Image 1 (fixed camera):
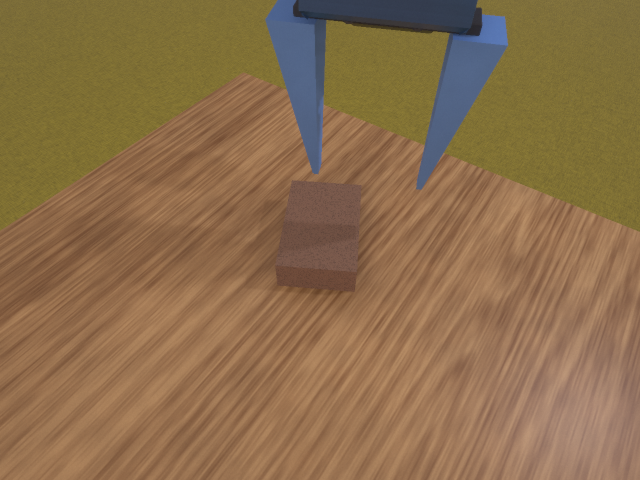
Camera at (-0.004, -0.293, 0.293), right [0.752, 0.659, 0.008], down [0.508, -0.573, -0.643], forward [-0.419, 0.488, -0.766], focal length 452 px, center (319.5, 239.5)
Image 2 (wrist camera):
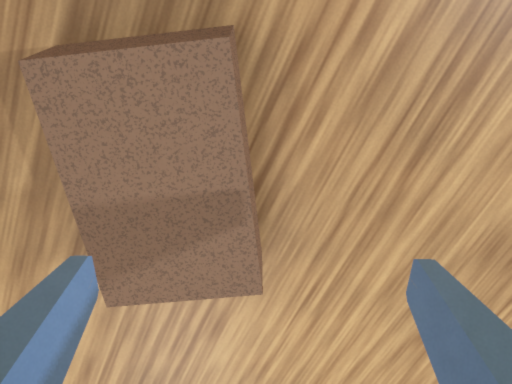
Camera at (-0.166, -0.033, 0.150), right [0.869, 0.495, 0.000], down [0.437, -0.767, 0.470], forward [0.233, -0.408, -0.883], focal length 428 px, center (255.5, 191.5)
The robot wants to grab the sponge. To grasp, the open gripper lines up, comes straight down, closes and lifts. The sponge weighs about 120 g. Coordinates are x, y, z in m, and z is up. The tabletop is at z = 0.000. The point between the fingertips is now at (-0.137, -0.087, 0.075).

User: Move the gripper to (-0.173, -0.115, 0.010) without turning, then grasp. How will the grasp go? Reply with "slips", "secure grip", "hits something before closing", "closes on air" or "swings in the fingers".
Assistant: hits something before closing
